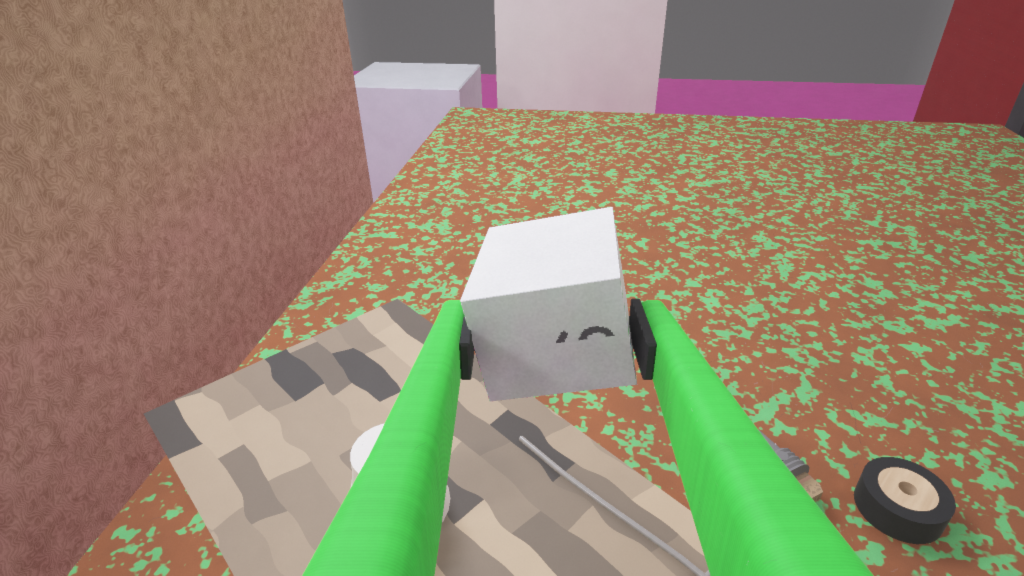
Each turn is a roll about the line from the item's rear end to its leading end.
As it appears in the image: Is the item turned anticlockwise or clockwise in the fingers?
Anticlockwise
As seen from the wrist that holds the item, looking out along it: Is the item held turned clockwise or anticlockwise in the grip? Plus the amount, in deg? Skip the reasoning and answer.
12° anticlockwise
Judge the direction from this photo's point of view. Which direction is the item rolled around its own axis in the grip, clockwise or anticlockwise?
Anticlockwise
